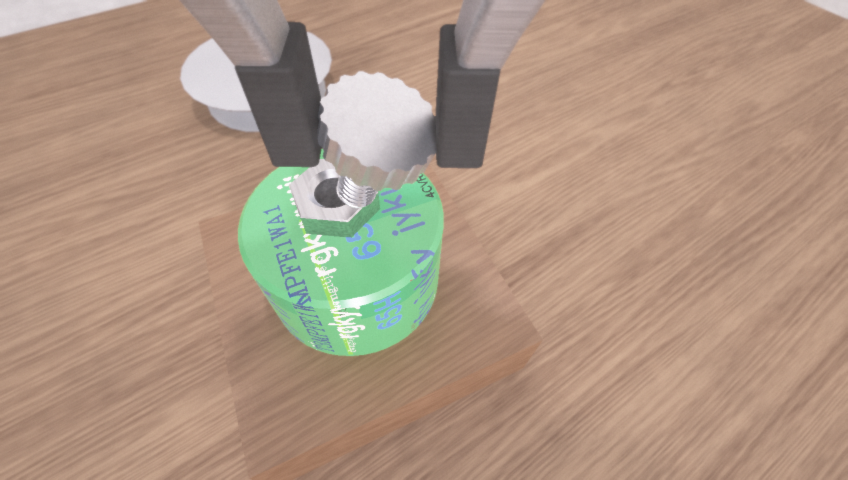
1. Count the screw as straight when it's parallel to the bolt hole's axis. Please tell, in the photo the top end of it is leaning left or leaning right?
right
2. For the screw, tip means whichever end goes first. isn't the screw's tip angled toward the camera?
no
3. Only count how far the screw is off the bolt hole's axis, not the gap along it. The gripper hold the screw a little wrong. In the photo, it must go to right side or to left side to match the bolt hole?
Left side
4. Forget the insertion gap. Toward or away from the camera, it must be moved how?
Away from the camera
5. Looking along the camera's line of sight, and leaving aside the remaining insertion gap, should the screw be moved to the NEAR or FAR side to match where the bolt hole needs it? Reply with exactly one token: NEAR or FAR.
FAR
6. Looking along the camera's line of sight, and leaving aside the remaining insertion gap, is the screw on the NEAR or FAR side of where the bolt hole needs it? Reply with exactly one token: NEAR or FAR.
NEAR
